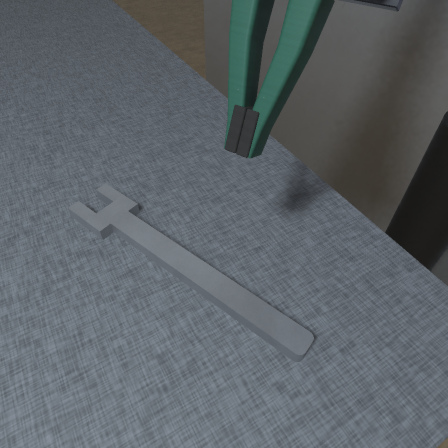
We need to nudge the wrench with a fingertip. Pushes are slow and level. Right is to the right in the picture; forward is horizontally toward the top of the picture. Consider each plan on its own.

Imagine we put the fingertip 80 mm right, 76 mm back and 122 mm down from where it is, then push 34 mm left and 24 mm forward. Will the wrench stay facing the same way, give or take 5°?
Yes.

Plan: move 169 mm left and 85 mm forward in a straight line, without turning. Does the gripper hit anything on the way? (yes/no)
no

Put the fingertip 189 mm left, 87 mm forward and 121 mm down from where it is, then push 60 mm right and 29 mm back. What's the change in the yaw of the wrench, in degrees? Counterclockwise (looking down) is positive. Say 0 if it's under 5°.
0

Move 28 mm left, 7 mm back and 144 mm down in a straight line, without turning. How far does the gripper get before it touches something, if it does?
About 117 mm

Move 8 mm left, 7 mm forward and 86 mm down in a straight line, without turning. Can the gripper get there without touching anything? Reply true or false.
true
